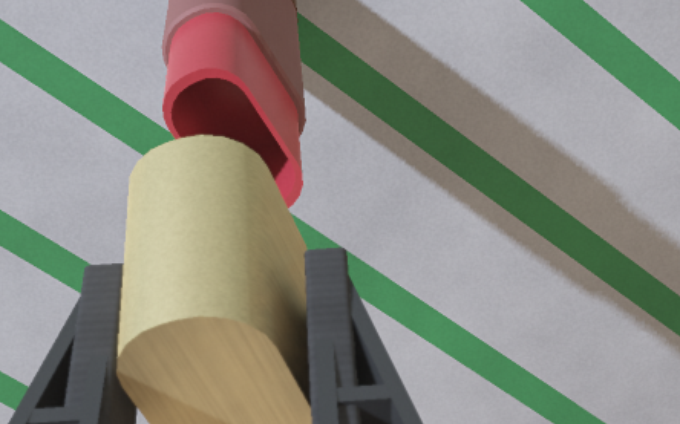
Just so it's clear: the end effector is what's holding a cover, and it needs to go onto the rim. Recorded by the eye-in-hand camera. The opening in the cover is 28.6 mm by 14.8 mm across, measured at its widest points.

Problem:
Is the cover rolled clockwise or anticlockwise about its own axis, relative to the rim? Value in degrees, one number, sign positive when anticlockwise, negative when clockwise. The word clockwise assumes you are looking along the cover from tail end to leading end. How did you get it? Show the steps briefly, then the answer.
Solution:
Across its leading end, its midline runs from (157, 242) to (287, 206)
Matched to the rim, that would run from (163, 250) to (282, 197)
So it's rolled about 11° clockwise
Answer: -11
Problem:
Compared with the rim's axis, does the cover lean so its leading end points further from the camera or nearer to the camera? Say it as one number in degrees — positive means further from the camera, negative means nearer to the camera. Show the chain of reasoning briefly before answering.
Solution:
If it were straight, the cover would be seen about 30° from end-on
It's seen about 44° from end-on
Its tail end leans 44 - 30 = 14° further from the camera, so its leading end points nearer to the camera
Answer: -14
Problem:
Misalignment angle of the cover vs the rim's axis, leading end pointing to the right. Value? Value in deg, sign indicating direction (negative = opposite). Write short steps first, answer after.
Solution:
Leading end at (221, 224)
30 mm back along its center line: (223, 401)
If it were straight, that would be at (217, 355)
The difference has a component of 7.1 px to the right
At about 8.59 px/mm, that's 7.1 / 8.59 = 0.8 mm
Its tail end leans asin(0.8 / 30) = 2° that way, so its leading end points to the left
Answer: -2
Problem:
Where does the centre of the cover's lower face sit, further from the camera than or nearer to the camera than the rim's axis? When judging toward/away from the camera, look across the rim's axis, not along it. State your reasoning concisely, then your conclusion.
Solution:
Leading end at (221, 224), rim at (234, 147)
Gap along the axis ≈ 28.5 mm
Pushed straight on, it lands at (225, 132)
Its miss has a component of 14.2 px nearer to the camera
Scale that way ≈ 5.8 px/mm
Offset = 14.2 / 5.8 = 2.4 mm
Answer: Nearer
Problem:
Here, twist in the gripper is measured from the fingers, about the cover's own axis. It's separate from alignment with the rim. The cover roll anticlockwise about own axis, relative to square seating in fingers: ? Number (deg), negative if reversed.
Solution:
15
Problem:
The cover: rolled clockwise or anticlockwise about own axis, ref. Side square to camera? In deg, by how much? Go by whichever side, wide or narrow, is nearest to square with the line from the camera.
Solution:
Anticlockwise, 21°
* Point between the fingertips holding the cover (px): (221, 295)
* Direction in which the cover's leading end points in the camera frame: [-0.06, -0.72, 0.70]
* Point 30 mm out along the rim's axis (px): (232, 245)
